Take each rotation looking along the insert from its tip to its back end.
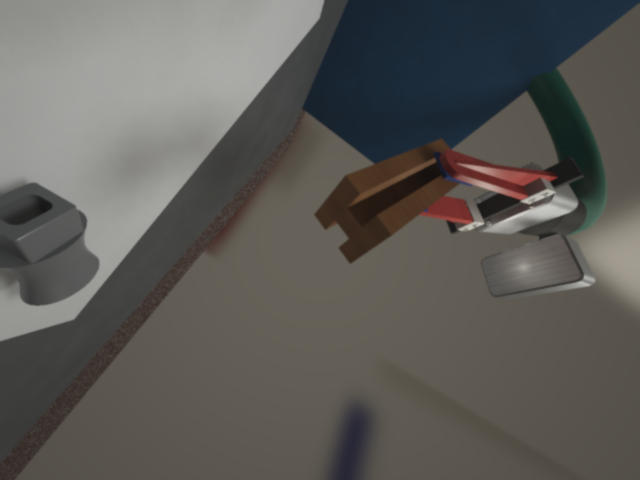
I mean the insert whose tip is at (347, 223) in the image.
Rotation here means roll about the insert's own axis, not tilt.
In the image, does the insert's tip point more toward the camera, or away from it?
Toward
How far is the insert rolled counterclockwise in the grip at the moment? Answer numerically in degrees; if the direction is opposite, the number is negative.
4
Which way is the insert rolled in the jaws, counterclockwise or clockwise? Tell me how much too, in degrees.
4 deg counterclockwise
